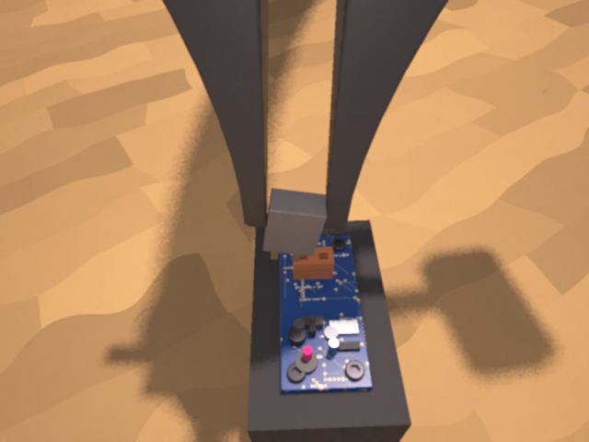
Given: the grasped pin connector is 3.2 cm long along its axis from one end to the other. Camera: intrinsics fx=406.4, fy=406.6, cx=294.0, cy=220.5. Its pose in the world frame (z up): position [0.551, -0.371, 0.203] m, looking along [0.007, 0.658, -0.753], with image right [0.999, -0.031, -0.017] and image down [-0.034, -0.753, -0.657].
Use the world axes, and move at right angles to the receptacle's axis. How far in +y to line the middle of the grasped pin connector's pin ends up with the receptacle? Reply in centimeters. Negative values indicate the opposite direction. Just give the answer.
0.74

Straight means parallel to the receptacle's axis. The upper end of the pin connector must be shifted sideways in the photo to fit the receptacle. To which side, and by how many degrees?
Left, 9.3°

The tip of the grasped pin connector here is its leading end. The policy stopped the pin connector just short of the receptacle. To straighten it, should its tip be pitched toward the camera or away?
Its tip should be pitched toward the camera.

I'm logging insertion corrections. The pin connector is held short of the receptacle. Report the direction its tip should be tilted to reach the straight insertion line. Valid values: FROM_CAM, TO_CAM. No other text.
TO_CAM

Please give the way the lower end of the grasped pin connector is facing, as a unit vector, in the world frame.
[-0.16, 0.09, -0.98]

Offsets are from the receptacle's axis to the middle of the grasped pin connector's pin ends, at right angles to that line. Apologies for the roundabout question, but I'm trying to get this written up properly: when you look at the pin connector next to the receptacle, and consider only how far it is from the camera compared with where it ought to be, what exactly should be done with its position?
Move it farther from the camera

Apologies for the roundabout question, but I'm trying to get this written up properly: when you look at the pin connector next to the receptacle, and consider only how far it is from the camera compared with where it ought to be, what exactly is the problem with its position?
It's too close to the camera

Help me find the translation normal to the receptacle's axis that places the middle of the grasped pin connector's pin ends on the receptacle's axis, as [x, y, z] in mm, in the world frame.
[10.8, 7.4, 0.0]

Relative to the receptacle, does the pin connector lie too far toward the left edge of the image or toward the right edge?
It lies too far toward the left edge.

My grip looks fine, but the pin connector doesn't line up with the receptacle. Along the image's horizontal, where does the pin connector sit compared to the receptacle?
To the left of it.
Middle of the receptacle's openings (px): (313, 255)
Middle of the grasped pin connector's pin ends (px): (285, 257)
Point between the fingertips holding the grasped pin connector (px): (295, 225)
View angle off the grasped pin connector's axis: 31.8 degrees
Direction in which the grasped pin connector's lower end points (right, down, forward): [-0.14, 0.59, 0.80]
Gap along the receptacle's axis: 0.94 cm
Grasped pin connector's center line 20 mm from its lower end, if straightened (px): (283, 221)
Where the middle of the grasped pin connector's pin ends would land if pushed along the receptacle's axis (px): (285, 272)
